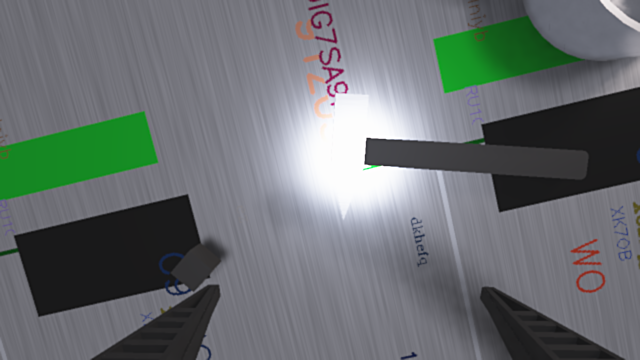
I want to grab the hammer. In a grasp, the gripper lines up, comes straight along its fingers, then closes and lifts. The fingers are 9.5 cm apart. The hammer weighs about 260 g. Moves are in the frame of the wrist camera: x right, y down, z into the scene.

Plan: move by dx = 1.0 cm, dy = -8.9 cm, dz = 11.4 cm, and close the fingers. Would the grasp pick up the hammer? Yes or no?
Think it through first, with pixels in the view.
Open fingertips: (282, 111) and (418, 110)
Their height above the table: 0.5 cm
Way in: clear.
The fingers overlap it by 1.8 cm from their tips.
Width at the pads: 2.1 cm
Once gripped, the pads press on it head-on.
Weight: about 260 g
Center of mass: (360, 147)
The pads can hold that.
Answer: Yes
